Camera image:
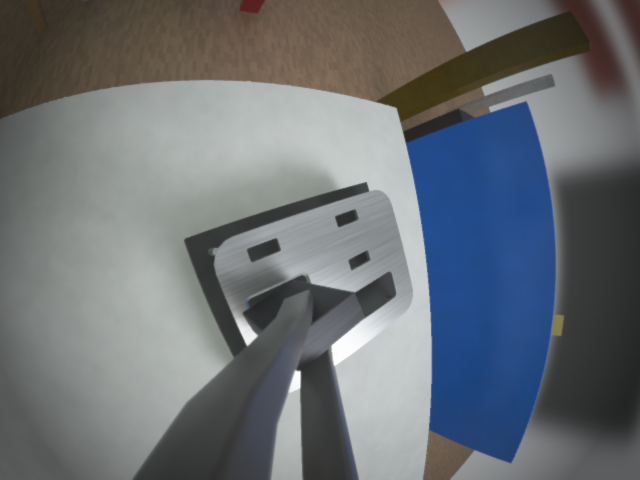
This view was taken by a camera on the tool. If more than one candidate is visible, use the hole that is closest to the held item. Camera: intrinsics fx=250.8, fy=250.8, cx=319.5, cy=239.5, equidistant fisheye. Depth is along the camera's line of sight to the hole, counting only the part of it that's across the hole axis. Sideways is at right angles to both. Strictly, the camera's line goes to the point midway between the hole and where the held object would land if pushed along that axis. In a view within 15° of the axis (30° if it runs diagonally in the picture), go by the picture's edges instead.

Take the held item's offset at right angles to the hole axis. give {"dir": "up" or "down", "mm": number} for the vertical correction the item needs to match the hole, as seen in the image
{"dir": "up", "mm": 6}
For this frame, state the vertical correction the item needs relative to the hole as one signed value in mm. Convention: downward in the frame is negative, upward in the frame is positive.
+6 mm
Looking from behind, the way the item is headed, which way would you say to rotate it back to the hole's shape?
Clockwise.
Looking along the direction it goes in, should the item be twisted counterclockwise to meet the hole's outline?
No.
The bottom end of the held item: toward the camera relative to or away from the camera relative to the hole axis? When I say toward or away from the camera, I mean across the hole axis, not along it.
toward
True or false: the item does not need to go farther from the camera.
False
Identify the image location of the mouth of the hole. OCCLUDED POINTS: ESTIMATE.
(282, 299)
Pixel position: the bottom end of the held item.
(274, 305)
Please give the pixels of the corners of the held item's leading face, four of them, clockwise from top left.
(242, 313), (294, 280), (303, 298), (254, 331)
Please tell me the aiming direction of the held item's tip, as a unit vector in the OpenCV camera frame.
[-0.52, 0.05, 0.85]
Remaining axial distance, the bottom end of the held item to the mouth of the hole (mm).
4 mm
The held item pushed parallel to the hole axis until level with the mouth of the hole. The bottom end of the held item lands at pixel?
(272, 304)
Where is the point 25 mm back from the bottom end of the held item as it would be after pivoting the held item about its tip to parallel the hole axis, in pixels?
(290, 313)
